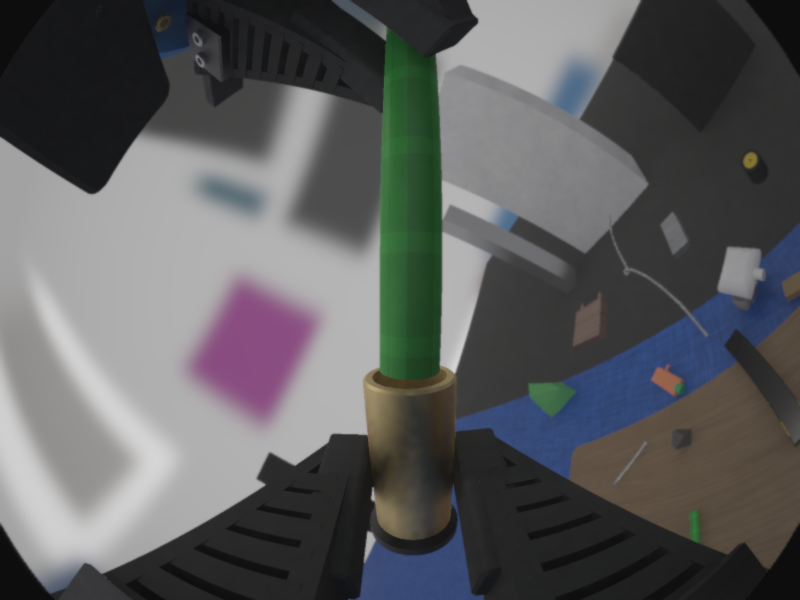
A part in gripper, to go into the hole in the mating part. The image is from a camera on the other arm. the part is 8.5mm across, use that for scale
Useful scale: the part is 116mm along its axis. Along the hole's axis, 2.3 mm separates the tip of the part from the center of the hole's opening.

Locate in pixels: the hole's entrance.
[409, 375]

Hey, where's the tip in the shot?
[409, 369]

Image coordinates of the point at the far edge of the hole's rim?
[409, 364]

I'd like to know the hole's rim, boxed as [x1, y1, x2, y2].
[372, 364, 447, 388]

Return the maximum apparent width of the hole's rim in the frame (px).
75 px

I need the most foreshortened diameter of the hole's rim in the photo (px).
24 px

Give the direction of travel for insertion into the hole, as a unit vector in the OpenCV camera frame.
[0.04, 1.00, 0.06]

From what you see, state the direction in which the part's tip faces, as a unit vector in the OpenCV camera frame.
[-0.01, 1.00, 0.08]

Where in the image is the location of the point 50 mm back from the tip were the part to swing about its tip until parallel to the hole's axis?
[396, 62]

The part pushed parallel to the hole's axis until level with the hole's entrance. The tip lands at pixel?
[410, 384]

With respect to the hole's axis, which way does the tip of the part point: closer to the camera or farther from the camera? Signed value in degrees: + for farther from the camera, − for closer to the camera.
+1.0

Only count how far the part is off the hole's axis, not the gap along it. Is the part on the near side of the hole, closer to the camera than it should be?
Yes

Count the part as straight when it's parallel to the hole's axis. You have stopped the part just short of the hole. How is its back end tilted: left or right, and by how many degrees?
Right, 2.8°

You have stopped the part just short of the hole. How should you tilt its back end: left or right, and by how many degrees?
Left, 2.8°
